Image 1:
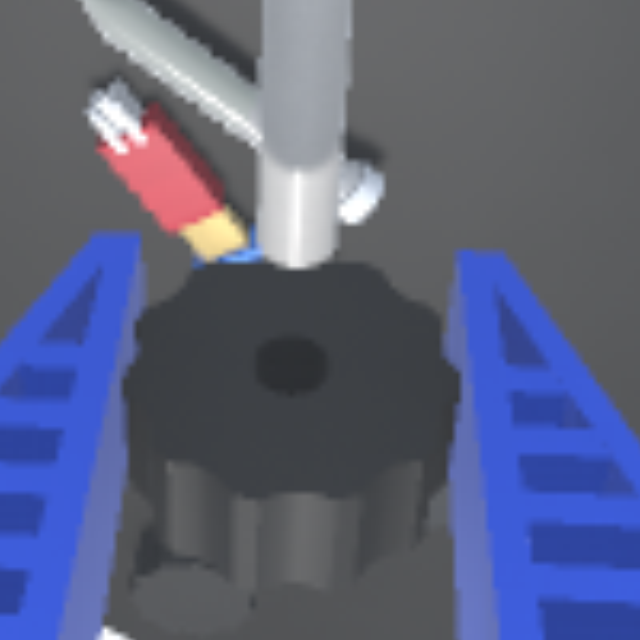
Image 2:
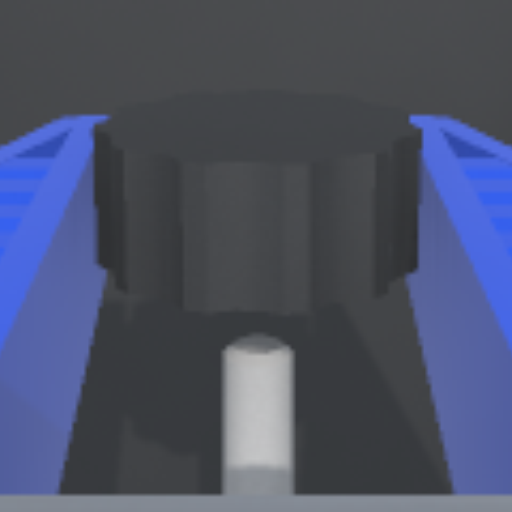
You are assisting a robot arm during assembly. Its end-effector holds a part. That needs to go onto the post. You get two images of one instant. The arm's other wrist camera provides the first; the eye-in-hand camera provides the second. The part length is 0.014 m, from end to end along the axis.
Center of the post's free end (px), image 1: (296, 248)
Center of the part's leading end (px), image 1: (291, 364)
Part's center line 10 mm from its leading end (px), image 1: (288, 431)
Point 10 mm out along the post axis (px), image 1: (292, 322)
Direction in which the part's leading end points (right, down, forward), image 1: [0.01, -0.75, -0.66]
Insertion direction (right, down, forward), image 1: [0.02, -0.75, -0.66]
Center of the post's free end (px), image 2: (258, 344)
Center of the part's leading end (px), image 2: (257, 257)
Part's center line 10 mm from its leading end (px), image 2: (257, 162)
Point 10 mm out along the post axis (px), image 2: (258, 255)
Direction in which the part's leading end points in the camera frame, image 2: [0.00, 0.97, 0.23]
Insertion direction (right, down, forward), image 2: [0.00, 0.97, 0.23]
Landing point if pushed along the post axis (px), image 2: (257, 360)
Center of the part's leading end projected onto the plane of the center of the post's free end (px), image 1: (295, 281)
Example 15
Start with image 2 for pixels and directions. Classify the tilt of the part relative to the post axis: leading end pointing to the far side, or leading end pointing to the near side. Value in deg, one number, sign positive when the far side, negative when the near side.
0
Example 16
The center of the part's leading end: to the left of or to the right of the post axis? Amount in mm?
Left, 0.1 mm
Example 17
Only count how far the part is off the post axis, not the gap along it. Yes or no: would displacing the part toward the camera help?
No
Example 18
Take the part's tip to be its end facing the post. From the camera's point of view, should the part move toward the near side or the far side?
Toward the far side.
